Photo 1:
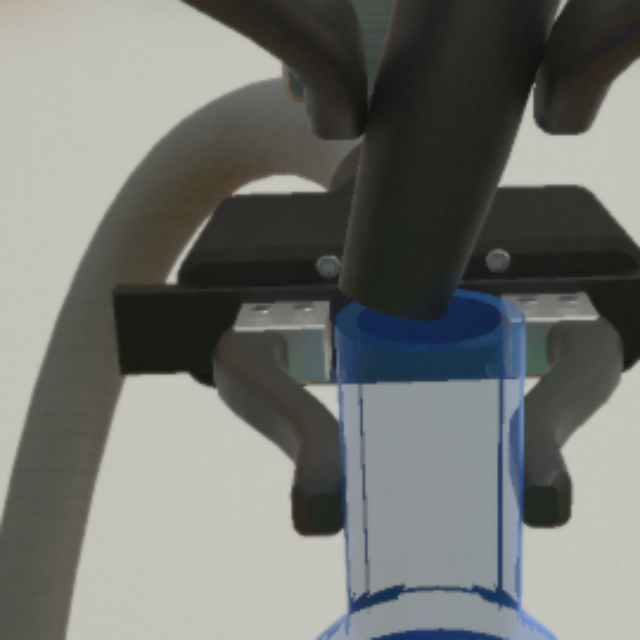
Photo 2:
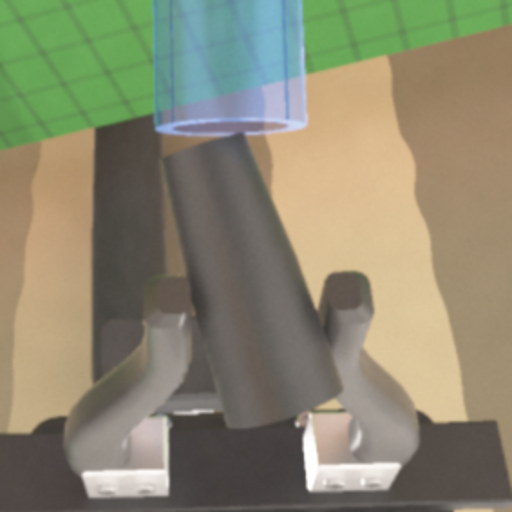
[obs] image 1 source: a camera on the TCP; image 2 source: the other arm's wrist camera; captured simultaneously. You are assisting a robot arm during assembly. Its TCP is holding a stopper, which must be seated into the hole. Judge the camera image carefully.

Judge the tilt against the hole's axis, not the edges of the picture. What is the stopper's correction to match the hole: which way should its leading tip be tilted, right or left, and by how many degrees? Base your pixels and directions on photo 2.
Right, 16.5 degrees

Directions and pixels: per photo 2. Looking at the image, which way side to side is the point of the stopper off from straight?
Left

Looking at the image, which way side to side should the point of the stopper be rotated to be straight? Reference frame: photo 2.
Right

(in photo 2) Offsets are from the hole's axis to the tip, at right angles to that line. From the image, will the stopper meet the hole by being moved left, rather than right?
No

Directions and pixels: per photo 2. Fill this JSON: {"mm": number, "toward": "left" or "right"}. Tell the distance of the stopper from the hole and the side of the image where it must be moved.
{"mm": 4.6, "toward": "right"}

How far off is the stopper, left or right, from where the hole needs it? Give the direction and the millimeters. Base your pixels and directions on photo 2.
4.6 mm left
